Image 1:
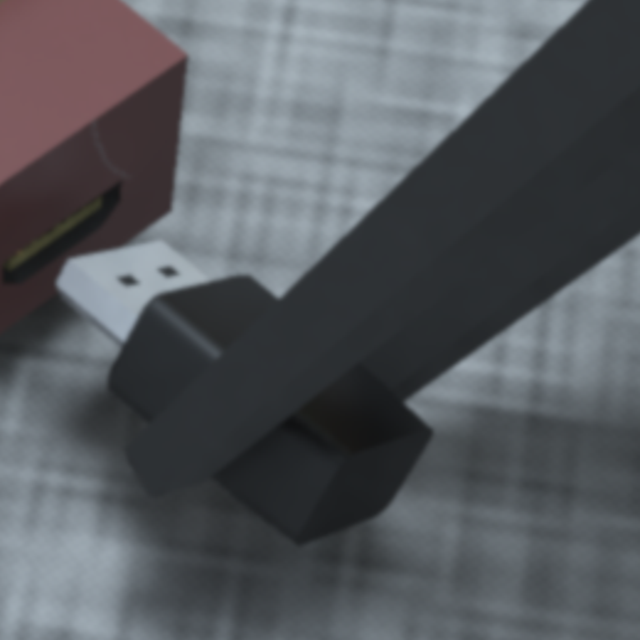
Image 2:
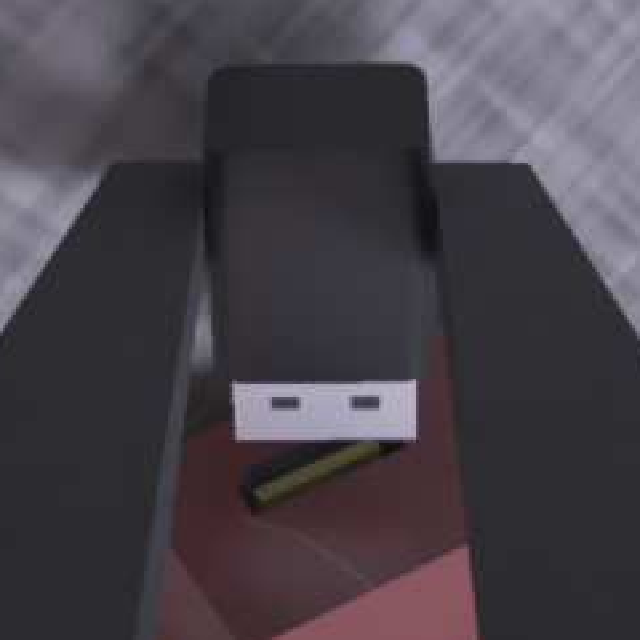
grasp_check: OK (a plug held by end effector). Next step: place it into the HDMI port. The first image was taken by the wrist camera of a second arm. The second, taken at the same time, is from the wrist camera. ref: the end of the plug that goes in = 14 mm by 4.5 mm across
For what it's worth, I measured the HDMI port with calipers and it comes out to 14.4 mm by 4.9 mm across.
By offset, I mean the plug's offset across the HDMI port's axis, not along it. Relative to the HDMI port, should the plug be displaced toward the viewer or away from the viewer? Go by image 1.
Away from the viewer
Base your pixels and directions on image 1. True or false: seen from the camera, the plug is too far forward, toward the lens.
True
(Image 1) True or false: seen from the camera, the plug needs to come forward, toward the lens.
False
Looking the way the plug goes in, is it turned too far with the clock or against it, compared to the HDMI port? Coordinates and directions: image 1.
With it
